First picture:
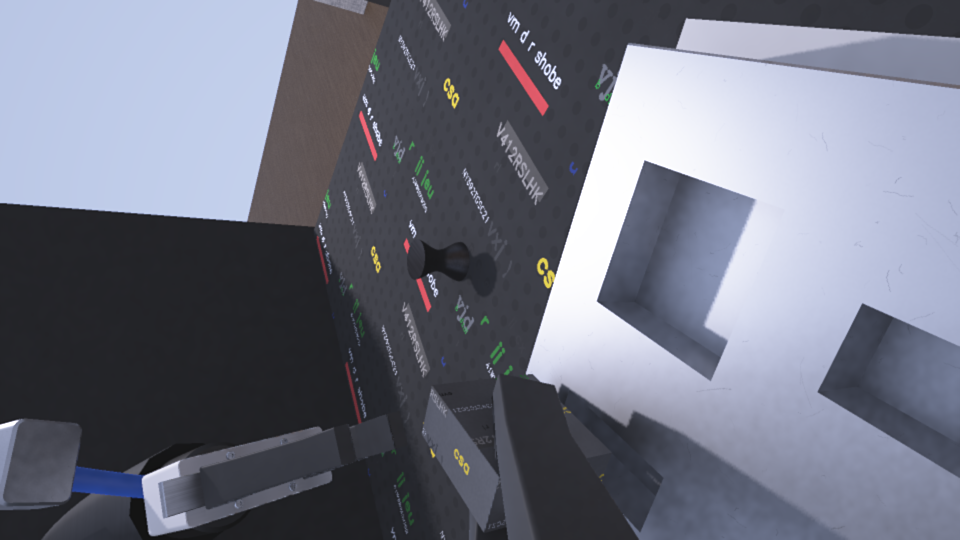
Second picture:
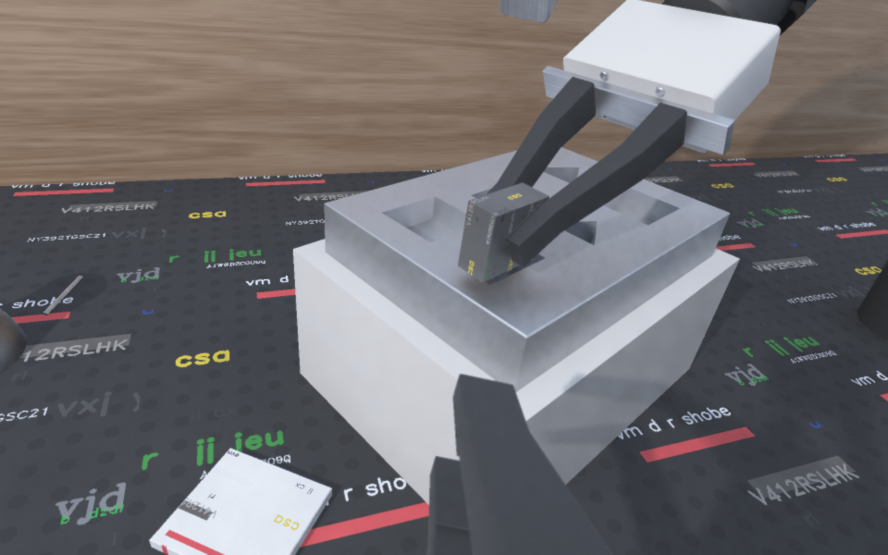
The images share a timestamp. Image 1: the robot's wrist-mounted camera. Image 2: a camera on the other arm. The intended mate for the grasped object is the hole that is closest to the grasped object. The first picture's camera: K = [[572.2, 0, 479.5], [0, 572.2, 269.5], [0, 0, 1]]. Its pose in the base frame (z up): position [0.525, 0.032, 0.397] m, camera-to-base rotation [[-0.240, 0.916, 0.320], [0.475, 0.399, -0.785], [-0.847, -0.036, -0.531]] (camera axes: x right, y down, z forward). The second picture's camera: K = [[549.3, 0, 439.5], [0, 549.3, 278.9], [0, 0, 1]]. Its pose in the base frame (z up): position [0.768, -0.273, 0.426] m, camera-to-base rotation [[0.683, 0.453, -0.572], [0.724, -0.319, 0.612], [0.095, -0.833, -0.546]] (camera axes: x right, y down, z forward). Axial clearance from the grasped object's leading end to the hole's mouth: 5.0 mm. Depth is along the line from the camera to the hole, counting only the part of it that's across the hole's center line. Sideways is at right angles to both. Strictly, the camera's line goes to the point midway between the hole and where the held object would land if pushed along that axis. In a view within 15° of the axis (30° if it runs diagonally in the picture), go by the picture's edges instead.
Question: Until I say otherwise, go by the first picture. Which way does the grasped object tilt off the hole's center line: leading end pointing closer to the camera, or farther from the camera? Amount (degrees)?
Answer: 2 degrees closer

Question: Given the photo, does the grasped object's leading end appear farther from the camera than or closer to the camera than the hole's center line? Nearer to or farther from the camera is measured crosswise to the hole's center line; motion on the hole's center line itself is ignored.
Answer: farther

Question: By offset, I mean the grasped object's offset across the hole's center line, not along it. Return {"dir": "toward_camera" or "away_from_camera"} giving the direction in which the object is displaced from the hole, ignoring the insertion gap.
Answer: {"dir": "away_from_camera"}

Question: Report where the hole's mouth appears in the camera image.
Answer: [602, 455]

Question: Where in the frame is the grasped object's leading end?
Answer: [561, 433]

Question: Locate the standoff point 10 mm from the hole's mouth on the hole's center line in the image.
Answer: [576, 460]

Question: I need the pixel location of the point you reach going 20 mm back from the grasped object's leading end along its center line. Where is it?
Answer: [507, 443]

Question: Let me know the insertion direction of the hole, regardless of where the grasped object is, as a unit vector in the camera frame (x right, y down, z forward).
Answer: [0.85, 0.04, 0.53]

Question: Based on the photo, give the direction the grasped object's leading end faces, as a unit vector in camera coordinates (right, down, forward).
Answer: [0.86, 0.00, 0.52]

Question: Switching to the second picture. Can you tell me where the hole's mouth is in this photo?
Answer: [509, 261]

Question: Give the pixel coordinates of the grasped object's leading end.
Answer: [496, 262]

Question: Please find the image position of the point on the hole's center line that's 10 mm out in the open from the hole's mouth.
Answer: [512, 245]

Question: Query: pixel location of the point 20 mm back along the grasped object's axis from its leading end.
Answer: [503, 228]

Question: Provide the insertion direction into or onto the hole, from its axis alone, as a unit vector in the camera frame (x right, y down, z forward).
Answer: [-0.09, 0.83, 0.55]

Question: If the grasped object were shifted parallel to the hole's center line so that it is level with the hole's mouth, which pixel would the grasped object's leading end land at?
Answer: [495, 270]

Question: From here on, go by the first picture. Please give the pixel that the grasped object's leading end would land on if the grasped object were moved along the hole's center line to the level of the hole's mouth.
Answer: [573, 431]

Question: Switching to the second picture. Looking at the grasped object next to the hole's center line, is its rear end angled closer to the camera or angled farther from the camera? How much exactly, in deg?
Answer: 1 degree closer

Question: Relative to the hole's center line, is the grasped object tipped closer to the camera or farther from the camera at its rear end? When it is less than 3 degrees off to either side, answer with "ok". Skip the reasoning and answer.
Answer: ok

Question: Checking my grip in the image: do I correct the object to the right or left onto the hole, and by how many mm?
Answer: Right, 6.5 mm

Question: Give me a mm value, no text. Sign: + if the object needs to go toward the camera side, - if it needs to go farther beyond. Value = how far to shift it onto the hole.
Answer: -11.5
